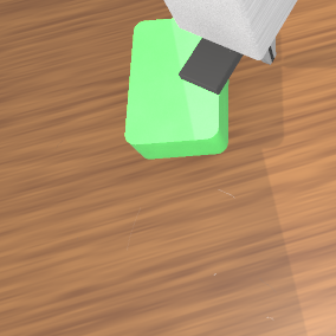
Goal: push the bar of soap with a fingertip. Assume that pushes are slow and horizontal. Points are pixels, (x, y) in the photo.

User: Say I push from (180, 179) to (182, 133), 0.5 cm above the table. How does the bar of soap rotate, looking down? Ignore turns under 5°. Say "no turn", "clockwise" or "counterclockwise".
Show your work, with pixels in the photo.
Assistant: In the photo, it goes mostly up.
The center of mass is at (180, 86). Projected to the push's height, it's at (184, 91).
The push's line passes through the center of mass.
Pushing up, through the center of mass, slides it with almost no turn.
Answer: no turn
